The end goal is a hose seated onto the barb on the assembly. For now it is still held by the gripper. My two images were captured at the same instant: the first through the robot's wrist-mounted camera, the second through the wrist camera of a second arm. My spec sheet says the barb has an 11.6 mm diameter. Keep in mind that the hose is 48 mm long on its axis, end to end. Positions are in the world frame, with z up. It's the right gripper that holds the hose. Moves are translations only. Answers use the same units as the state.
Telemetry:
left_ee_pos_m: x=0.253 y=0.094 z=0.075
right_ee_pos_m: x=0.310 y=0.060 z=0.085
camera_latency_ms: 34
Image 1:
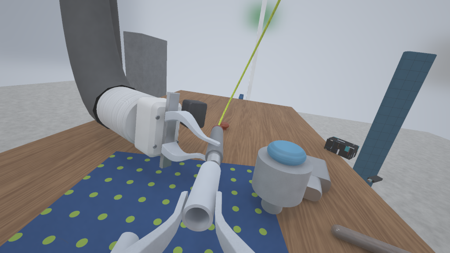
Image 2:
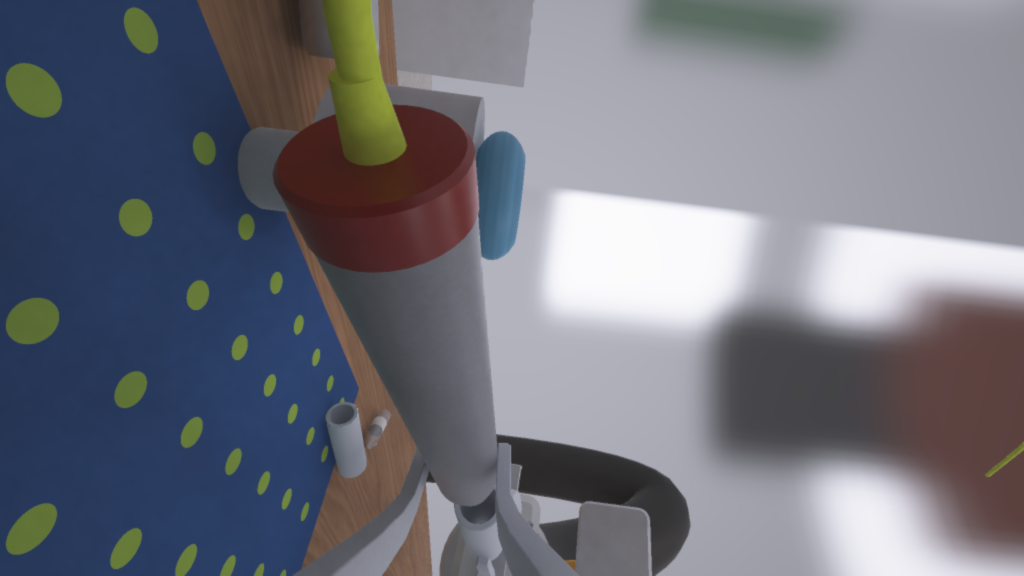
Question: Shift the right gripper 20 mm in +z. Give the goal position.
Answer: x=0.310 y=0.060 z=0.105
